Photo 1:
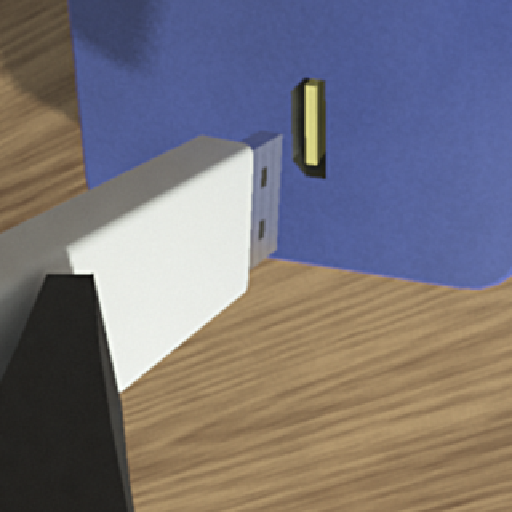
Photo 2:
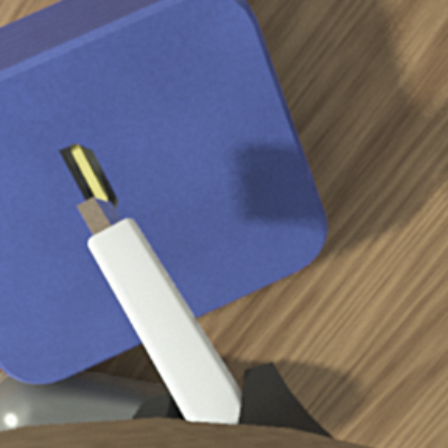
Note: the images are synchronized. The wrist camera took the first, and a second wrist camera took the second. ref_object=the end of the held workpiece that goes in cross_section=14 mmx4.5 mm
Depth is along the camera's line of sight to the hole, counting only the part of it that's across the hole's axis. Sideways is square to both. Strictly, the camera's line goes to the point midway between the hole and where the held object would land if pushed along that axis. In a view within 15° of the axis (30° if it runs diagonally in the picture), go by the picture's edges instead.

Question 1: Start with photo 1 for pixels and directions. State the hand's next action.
Swing the held workpiece's back end 10.9° right and 4.5° away from the camera, pivoting on its tip. Then guide it straight in.
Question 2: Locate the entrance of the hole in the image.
(308, 128)
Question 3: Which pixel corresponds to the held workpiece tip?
(262, 188)
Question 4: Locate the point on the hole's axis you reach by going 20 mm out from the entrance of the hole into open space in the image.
(250, 204)
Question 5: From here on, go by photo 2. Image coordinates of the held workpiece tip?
(109, 231)
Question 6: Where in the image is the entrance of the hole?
(92, 182)
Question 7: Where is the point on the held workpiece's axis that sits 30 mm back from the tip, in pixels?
(186, 362)
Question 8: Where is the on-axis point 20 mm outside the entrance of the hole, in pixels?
(113, 244)
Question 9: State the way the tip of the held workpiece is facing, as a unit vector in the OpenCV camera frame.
[-0.46, -0.65, 0.61]
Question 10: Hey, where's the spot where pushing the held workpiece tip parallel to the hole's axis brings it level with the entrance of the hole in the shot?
(92, 182)
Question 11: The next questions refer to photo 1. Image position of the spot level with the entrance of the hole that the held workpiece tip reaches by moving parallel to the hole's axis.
(308, 128)
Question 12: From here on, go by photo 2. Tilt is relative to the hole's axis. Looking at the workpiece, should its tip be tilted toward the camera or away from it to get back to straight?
away
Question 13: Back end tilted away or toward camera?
away
